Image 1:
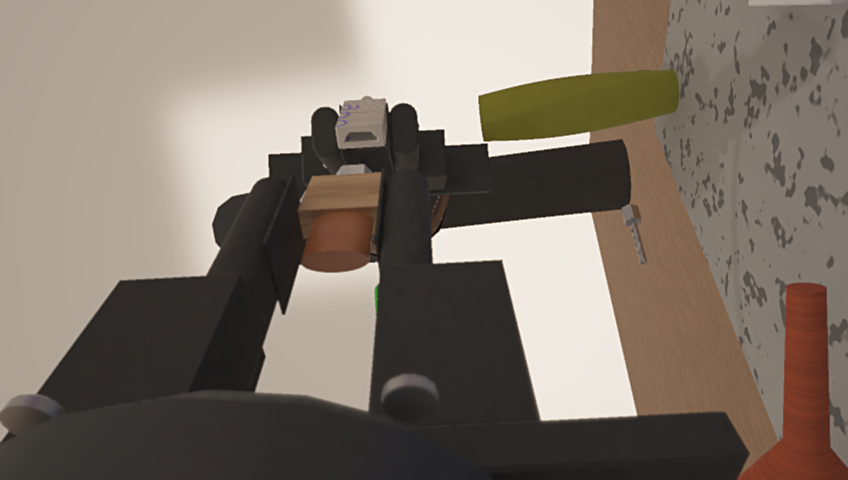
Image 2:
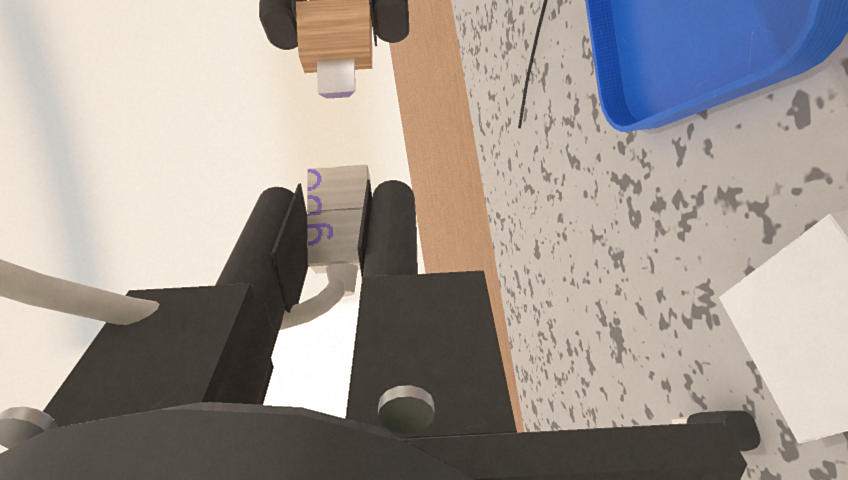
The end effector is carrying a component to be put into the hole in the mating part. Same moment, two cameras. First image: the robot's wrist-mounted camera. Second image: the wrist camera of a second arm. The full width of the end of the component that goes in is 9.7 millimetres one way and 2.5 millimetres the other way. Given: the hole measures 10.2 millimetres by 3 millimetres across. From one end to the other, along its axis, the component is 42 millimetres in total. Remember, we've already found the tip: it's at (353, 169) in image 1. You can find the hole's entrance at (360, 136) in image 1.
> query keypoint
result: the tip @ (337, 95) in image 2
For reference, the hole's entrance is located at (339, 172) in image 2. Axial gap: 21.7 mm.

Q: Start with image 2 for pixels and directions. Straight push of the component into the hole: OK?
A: Yes. It's lined up and straight, so slide it straight in.
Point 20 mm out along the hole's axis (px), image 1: (354, 166)
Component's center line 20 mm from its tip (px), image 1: (346, 206)
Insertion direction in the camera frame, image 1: [-0.02, -0.56, 0.83]
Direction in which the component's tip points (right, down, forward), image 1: [-0.02, -0.56, 0.83]
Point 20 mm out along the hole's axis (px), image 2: (337, 101)
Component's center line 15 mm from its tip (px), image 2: (335, 46)
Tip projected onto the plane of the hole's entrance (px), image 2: (339, 172)
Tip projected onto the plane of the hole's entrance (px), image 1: (360, 136)
